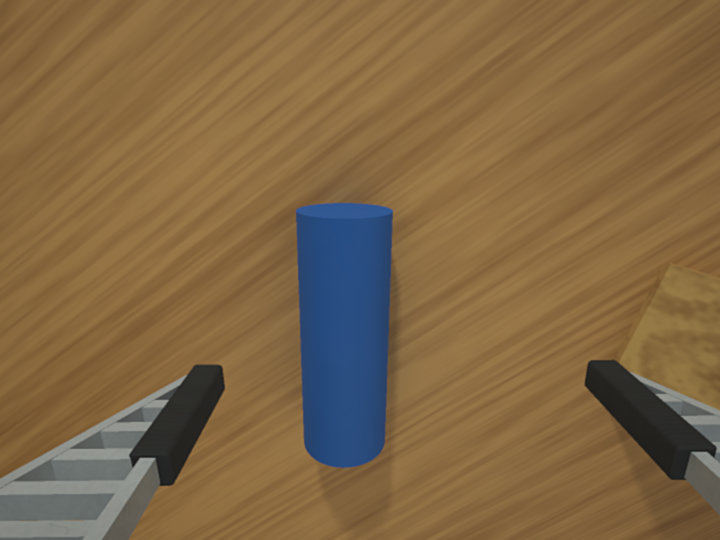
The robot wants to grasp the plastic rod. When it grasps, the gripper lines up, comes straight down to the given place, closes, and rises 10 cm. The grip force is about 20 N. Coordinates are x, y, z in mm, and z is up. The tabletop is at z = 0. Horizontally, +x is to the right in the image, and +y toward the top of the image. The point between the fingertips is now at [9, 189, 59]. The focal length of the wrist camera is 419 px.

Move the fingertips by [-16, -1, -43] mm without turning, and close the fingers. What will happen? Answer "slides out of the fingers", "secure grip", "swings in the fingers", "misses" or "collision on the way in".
secure grip

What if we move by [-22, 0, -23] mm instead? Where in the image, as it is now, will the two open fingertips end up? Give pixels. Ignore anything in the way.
[174, 333] and [468, 329]

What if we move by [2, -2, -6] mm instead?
[241, 371] and [579, 367]

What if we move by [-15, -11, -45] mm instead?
[224, 335] and [469, 333]

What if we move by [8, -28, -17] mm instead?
[277, 429] and [565, 426]

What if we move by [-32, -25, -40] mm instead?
[173, 377] and [420, 374]

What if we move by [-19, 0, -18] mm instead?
[175, 342] and [483, 338]
